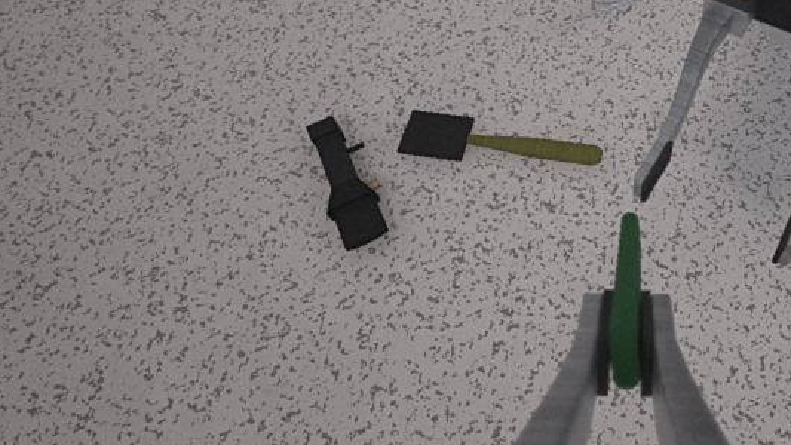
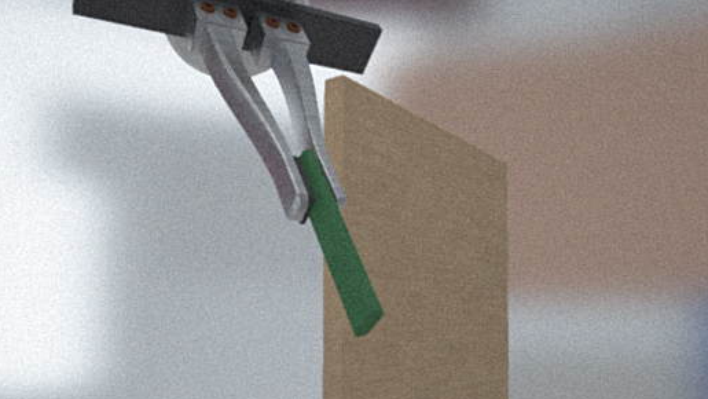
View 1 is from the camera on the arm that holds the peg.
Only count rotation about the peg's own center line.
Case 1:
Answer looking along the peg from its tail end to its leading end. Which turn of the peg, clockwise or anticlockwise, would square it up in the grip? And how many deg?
Clockwise, 6.8 degrees
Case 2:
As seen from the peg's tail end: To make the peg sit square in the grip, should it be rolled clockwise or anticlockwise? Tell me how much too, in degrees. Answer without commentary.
Clockwise, 6.8 degrees
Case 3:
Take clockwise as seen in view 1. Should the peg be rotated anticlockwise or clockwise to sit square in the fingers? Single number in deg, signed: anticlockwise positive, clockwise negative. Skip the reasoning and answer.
-6.8
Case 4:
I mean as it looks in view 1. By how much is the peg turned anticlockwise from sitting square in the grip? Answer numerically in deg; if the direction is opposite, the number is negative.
6.8
